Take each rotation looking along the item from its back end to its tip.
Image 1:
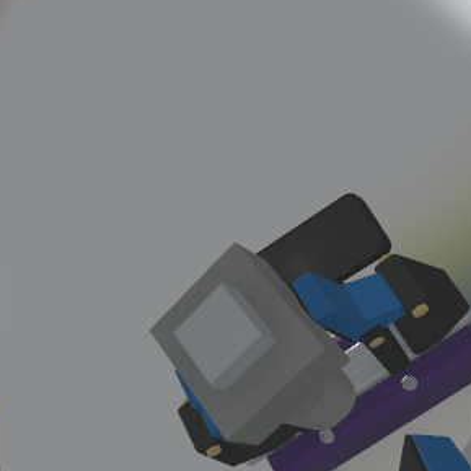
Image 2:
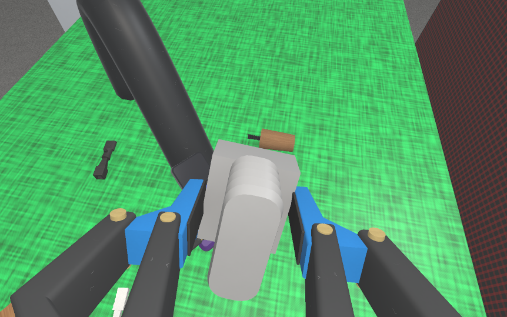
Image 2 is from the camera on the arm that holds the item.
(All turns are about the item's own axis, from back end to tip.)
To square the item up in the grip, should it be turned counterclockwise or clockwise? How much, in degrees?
Counterclockwise, 9°
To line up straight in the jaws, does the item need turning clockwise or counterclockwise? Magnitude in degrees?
Counterclockwise, 9°
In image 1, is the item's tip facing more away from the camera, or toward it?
Toward
